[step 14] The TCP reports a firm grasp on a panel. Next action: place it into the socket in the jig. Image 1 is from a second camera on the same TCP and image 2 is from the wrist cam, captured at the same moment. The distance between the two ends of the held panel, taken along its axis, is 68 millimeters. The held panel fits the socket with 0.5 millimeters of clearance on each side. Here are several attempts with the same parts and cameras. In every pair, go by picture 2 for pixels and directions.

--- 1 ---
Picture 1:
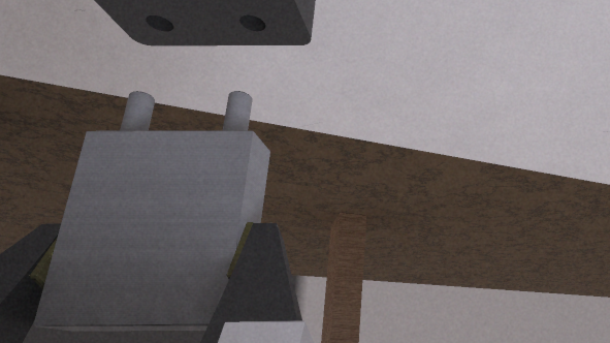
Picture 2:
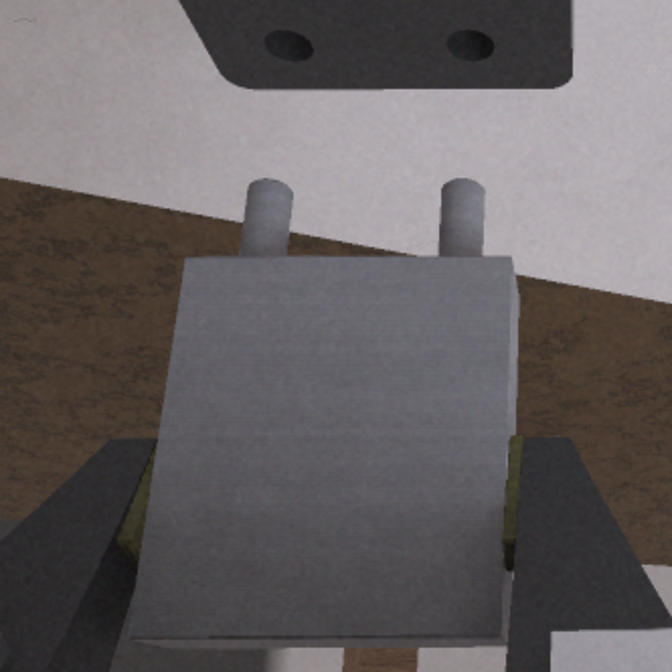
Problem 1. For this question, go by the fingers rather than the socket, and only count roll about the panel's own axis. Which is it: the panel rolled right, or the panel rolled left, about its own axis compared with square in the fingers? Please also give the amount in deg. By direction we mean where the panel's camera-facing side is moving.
0°
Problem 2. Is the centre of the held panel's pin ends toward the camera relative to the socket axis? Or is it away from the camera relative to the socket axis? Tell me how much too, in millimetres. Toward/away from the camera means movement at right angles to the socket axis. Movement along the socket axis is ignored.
0.0 mm
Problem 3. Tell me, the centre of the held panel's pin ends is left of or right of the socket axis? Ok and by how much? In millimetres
0.0 mm
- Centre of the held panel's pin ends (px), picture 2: x=367, y=187
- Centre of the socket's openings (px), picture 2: x=379, y=46

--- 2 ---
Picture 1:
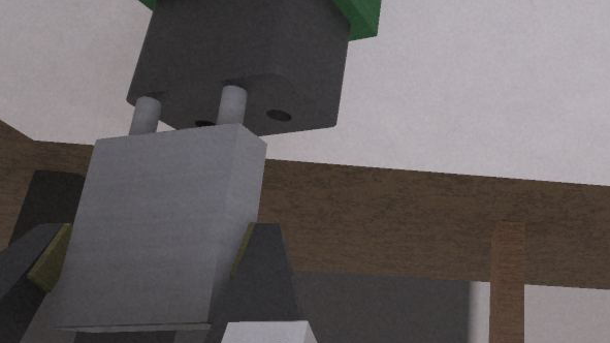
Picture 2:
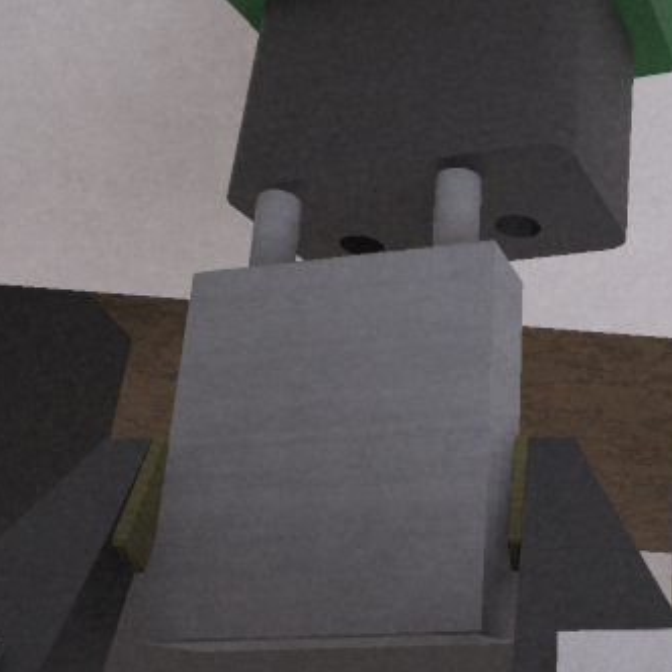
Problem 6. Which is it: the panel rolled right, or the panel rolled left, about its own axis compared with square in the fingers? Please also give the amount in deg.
Left, 12°
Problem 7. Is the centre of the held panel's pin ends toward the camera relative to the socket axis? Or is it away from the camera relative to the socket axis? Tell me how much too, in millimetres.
Toward, 14.4 mm
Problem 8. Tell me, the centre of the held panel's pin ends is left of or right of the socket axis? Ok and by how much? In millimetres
Left, 11.9 mm
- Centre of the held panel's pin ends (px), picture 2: x=367, y=187
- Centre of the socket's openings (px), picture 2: x=437, y=236
